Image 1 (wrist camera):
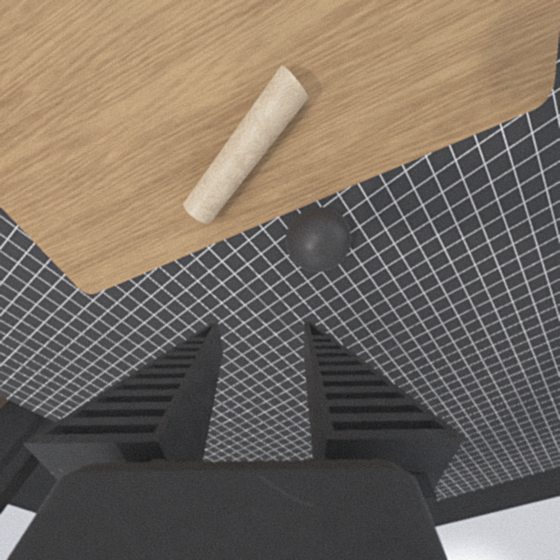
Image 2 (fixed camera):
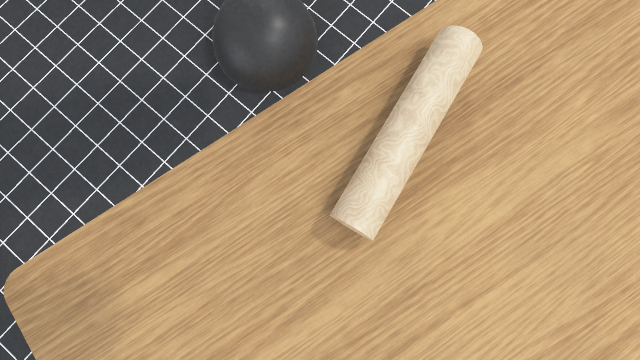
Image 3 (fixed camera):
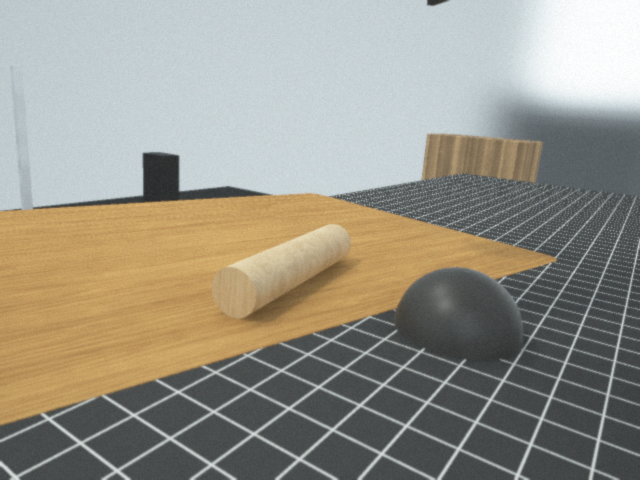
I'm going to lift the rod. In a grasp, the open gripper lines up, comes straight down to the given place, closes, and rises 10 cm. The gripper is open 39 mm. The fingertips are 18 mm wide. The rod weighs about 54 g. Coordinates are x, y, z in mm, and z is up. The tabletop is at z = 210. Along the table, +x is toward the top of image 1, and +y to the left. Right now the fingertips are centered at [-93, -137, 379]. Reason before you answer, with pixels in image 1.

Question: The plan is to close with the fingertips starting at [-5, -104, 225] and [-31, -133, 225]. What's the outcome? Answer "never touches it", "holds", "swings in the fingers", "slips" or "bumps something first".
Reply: Open fingertips: [230, 130] and [266, 164]
Their height above the table: 15 mm
Way in: clear.
The fingers overlap it by 14 mm from their tips.
Width at the pads: 28 mm
Once gripped, the pads press on it about 5° from head-on.
Weight: about 54 g
Center of mass: [240, 155], 10 mm horizontally from the middle of where it's gripped
The pads can hold that.
Answer: holds
